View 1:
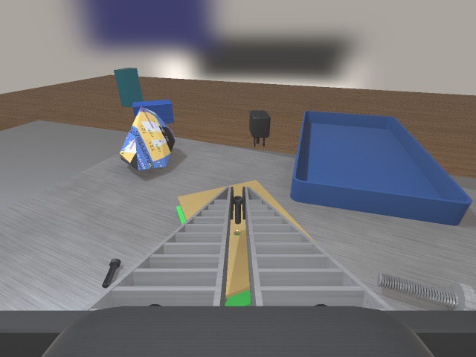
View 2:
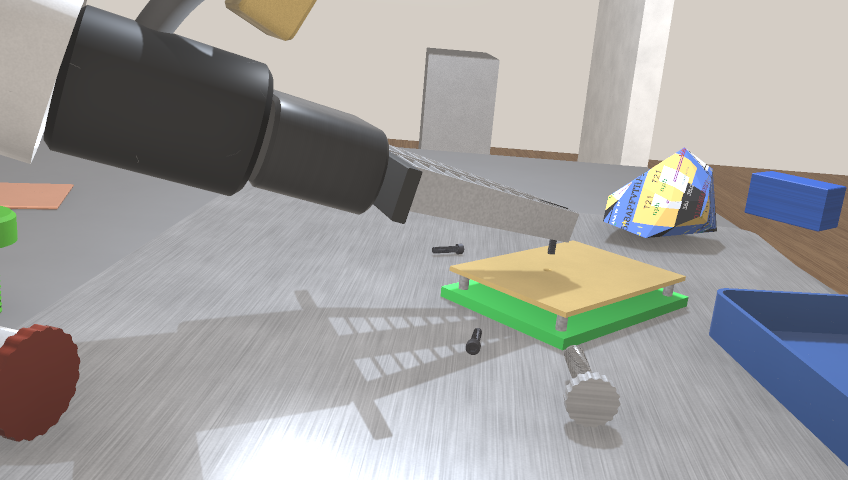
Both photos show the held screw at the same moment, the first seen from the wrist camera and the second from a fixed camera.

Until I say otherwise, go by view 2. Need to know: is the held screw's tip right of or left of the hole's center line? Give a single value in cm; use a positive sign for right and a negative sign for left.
0.05
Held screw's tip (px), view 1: (237, 222)
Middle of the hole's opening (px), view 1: (237, 232)
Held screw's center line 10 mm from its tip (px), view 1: (237, 210)
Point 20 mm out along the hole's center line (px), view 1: (237, 209)
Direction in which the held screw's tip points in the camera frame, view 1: [0.00, 0.88, 0.47]
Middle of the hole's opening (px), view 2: (547, 269)
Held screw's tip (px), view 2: (551, 253)
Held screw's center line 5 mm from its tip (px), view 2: (552, 244)
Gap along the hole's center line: 0.88 cm
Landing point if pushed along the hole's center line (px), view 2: (548, 270)
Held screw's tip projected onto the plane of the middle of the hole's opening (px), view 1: (237, 232)
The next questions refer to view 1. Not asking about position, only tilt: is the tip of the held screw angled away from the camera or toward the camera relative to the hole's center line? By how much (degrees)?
2° toward
